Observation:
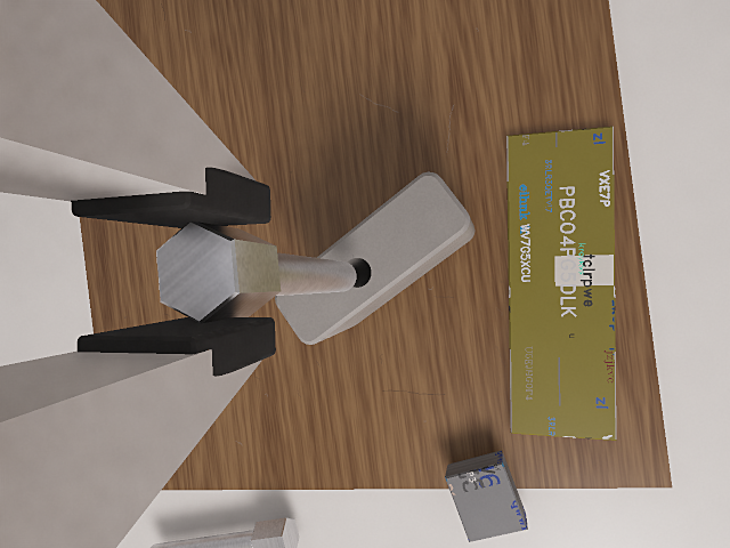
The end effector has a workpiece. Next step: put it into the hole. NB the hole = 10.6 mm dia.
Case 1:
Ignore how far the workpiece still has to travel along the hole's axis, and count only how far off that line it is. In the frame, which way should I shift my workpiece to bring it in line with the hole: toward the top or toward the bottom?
top
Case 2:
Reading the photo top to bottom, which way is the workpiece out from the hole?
Toward the bottom
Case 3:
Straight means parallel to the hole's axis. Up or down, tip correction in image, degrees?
Up 2°
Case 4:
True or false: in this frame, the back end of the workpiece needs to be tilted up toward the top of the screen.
False
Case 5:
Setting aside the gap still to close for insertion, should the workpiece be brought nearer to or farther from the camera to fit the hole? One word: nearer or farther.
nearer
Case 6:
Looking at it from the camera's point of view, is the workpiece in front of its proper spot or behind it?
behind
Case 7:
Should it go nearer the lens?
Yes
